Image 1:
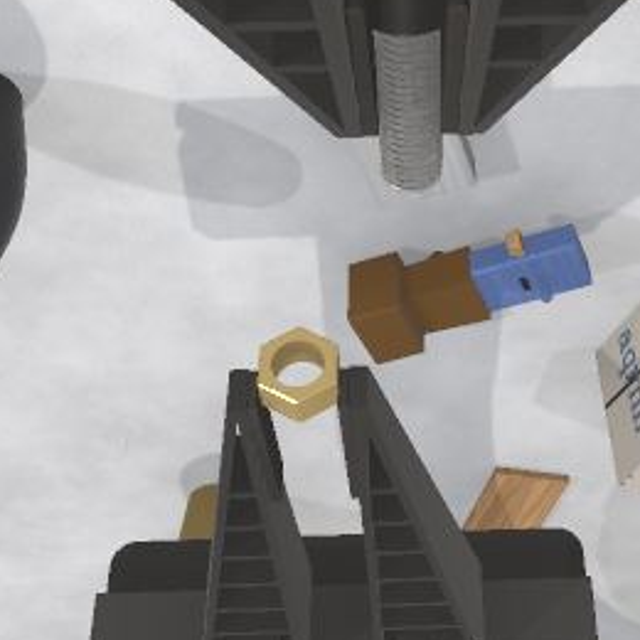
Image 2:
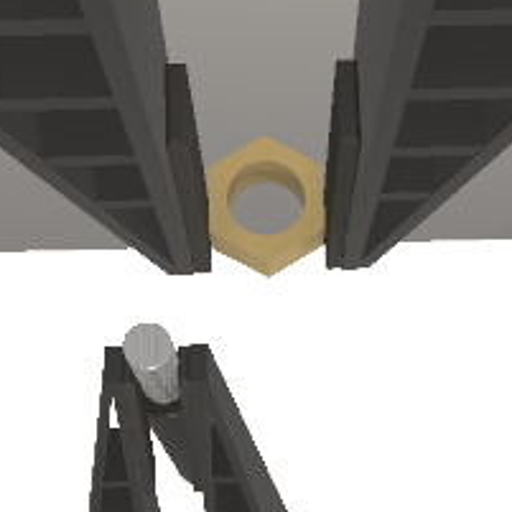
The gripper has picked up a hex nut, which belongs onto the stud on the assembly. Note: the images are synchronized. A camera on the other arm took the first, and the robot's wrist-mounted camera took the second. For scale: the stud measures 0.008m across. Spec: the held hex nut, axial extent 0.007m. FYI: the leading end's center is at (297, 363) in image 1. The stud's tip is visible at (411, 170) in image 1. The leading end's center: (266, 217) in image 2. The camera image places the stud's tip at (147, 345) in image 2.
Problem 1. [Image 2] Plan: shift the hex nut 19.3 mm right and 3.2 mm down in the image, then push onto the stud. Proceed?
No. That move goes the wrong way. Shift the hex nut 19.3 mm left and 3.2 mm down in the image. Then push it straight on.
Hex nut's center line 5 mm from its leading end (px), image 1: (300, 378)
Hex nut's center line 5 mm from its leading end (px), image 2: (266, 203)
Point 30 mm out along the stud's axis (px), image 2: (123, 292)
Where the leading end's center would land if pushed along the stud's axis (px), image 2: (270, 326)
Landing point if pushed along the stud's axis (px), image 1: (259, 160)
